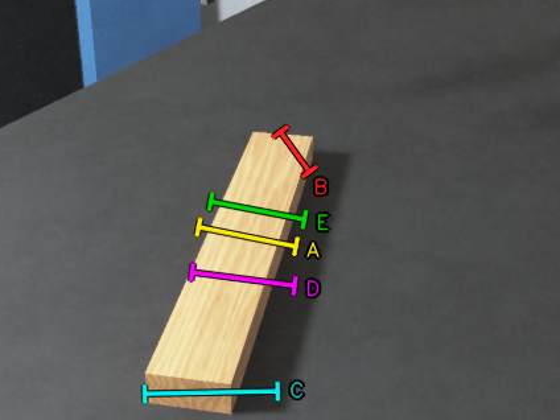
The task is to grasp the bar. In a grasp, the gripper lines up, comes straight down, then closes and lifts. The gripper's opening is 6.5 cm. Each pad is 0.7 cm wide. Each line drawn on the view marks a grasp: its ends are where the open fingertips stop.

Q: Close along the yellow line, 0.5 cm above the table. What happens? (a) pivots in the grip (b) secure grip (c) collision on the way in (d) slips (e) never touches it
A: b
